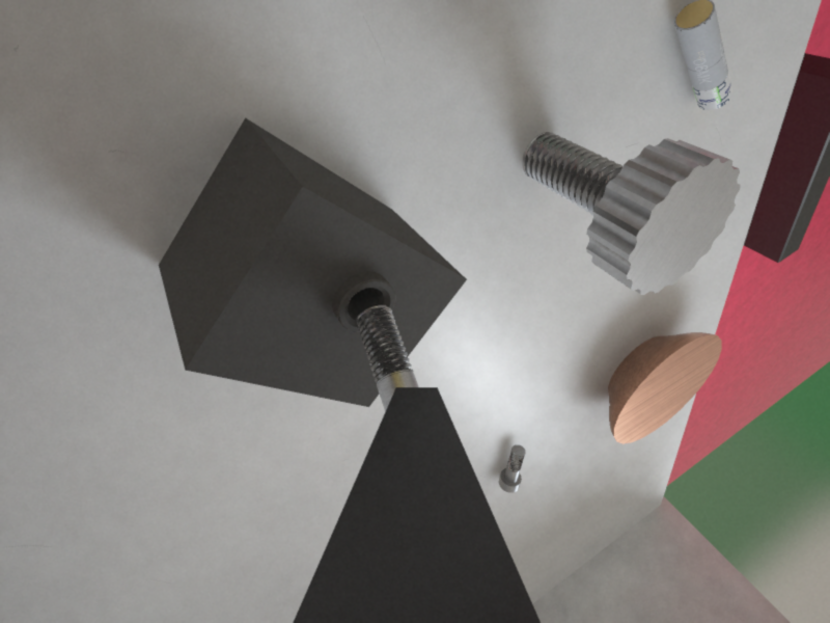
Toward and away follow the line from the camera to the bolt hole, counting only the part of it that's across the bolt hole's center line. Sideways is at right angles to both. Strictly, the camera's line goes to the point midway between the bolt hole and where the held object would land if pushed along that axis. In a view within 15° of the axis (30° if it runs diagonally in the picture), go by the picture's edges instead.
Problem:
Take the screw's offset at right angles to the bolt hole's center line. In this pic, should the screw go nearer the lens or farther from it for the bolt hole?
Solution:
Nearer

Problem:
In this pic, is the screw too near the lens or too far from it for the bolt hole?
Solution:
Too far

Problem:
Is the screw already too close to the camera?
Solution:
No

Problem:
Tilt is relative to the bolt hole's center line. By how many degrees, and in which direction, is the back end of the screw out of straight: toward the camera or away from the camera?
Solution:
18.0°, away from the camera

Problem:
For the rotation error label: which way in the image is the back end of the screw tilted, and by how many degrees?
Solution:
Left, 16.2°

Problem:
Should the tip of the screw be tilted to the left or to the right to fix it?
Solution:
The tip should be tilted to the left.

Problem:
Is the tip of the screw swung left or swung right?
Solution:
It's swung right.
